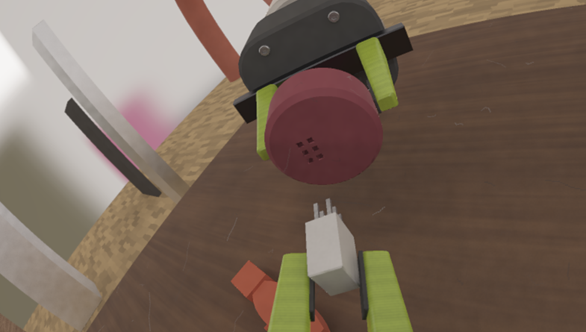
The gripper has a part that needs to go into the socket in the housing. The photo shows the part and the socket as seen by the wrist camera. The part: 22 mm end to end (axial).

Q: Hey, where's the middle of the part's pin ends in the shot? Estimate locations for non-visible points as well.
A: [328, 210]
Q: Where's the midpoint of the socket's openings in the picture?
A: [310, 151]
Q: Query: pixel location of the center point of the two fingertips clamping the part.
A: [336, 257]
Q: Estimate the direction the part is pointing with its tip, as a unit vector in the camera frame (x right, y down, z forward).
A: [-0.05, -0.66, 0.75]
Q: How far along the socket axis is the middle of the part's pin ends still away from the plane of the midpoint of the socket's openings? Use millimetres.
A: 23.2 mm
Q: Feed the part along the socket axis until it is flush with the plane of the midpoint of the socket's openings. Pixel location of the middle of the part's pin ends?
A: [324, 155]
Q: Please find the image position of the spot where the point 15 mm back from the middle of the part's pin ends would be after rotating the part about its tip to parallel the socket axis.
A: [331, 257]
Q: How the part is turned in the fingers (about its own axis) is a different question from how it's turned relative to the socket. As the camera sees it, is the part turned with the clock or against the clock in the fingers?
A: against
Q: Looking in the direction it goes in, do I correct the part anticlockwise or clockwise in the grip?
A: clockwise
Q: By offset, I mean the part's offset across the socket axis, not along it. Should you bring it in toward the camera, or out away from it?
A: In toward the camera
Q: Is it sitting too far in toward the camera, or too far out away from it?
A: Too far out away from it
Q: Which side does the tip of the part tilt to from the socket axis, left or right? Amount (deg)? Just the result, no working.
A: 1.6° left
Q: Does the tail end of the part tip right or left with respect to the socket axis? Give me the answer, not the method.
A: right
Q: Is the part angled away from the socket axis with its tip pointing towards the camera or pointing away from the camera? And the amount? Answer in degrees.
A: 1.3° towards
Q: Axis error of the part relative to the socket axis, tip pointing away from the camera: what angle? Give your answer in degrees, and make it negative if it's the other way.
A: -1.3
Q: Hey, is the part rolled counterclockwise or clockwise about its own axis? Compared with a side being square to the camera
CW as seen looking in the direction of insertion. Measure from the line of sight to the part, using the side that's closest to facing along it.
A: counterclockwise
